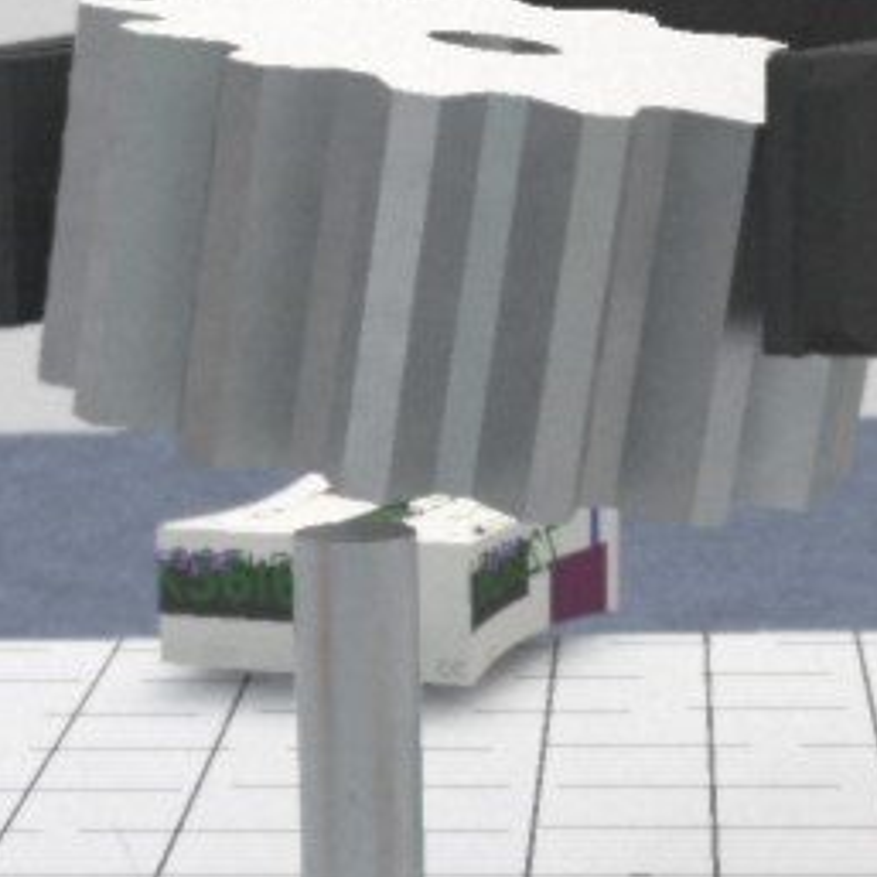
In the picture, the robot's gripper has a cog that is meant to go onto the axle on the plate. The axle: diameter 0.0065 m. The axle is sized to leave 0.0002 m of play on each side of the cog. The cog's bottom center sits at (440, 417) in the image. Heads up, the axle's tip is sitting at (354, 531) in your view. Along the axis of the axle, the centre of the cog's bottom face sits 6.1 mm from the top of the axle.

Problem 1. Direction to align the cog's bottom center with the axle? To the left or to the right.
Left

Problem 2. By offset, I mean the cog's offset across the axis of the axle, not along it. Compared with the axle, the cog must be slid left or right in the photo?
Left

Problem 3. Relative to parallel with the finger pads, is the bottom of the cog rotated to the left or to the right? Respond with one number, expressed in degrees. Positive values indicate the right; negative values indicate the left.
-10

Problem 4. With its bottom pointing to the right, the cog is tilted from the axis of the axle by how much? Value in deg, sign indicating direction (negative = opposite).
-9

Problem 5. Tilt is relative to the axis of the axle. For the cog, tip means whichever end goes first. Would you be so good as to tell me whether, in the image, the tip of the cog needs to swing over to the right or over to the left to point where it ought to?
It needs to swing 9° over to the right.

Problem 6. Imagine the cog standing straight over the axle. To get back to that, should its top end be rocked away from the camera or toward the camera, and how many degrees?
Away from the camera, 4 degrees.

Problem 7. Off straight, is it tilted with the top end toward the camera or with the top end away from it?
Top toward
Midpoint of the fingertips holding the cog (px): (364, 201)
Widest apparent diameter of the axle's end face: 126 px
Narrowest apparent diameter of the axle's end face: 22 px
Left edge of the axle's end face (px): (291, 533)
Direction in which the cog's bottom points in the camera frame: [-0.11, 0.94, 0.31]
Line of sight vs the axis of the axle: 80 degrees
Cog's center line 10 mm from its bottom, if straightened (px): (437, 218)
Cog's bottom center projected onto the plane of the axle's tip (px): (443, 536)
